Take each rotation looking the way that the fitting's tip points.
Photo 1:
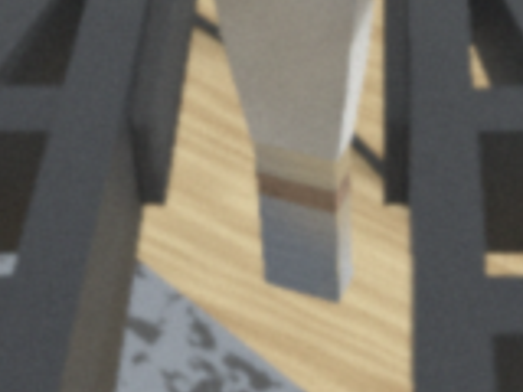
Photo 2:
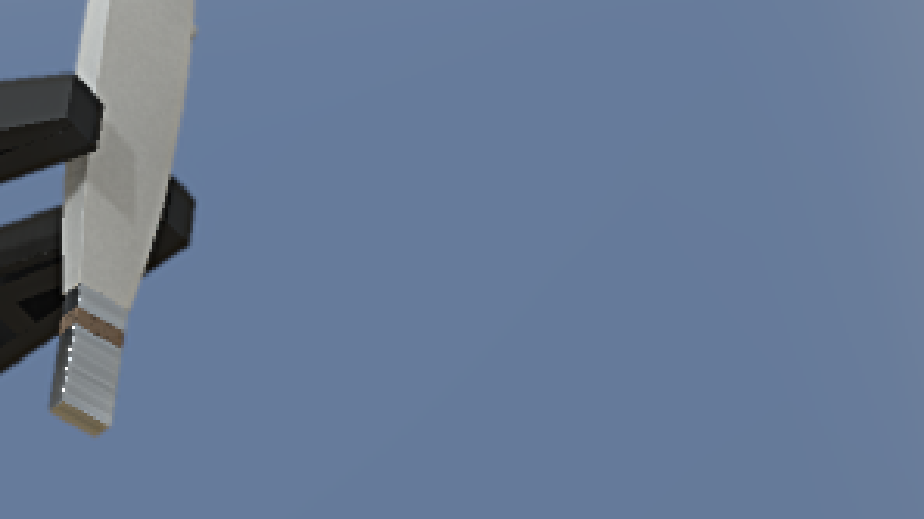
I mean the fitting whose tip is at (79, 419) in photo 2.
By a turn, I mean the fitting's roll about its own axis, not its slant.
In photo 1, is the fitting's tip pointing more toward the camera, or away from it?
Away
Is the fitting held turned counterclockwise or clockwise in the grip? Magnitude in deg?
Clockwise, 19 degrees
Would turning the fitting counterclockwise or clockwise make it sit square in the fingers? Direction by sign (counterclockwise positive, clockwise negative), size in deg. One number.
19
